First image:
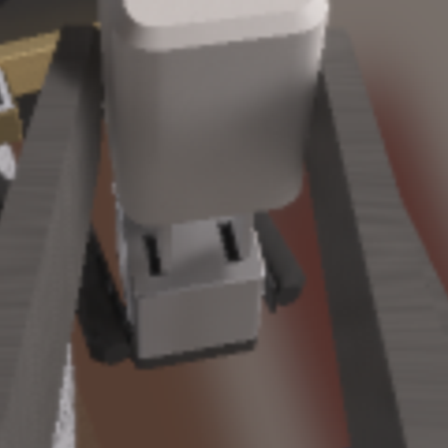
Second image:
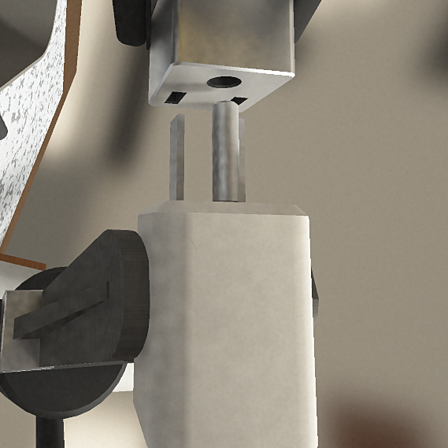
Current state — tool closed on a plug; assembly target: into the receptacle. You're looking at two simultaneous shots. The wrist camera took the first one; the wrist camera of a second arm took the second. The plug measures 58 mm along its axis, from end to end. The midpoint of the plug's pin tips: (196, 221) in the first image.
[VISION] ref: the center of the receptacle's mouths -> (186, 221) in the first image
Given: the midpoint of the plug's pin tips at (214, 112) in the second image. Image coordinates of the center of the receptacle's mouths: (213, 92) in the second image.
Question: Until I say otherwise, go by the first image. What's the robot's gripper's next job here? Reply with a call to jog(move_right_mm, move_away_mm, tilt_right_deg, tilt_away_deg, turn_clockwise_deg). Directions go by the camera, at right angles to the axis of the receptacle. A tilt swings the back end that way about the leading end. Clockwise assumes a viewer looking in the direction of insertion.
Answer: jog(-1.6, 2.1, 0, -1, 0)
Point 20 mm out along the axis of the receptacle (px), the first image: (188, 146)
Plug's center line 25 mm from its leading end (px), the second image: (214, 240)
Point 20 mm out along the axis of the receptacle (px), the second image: (212, 195)
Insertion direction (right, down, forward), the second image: [0.03, -0.99, 0.15]
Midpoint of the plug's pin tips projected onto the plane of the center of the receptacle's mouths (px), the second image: (214, 97)
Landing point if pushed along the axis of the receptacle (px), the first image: (195, 232)
